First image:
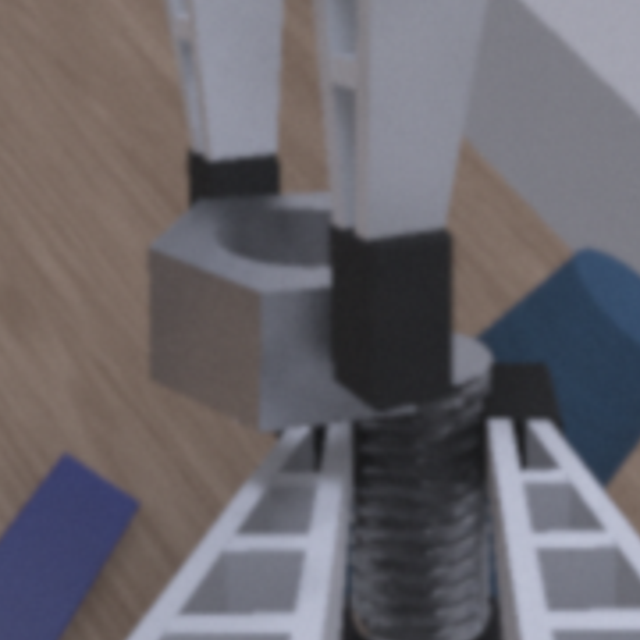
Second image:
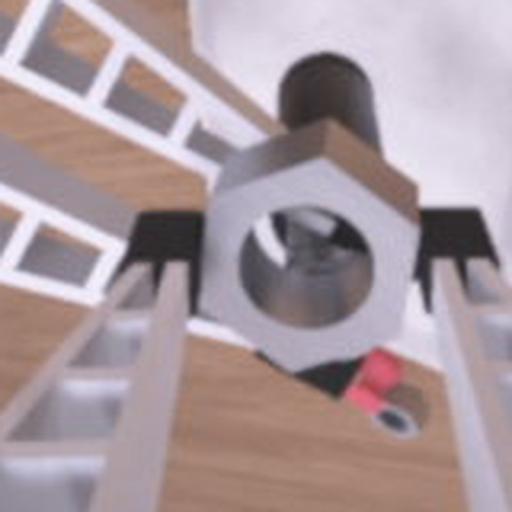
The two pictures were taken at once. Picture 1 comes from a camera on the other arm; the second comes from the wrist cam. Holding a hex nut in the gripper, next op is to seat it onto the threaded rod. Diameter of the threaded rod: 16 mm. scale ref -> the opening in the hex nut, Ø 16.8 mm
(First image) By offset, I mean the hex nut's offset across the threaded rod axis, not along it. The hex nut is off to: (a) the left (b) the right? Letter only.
a
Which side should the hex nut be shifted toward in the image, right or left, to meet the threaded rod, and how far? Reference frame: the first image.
Right, 12.6 mm
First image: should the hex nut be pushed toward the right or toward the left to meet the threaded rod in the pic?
toward the right
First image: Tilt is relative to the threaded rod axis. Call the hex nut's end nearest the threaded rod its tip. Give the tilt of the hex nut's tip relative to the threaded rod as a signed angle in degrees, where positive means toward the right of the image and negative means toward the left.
-3°
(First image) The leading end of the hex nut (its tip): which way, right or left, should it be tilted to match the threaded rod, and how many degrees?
Right, 3°
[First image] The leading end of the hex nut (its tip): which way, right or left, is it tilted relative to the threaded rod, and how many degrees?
Left, 3°
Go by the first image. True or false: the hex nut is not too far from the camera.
True
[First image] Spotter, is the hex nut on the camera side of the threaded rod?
Yes
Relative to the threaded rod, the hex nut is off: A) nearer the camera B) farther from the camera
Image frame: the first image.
A
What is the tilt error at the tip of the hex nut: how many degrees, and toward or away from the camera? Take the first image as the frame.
4° away from the camera
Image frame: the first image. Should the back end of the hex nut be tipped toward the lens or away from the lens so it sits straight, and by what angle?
Away from the lens, 4°
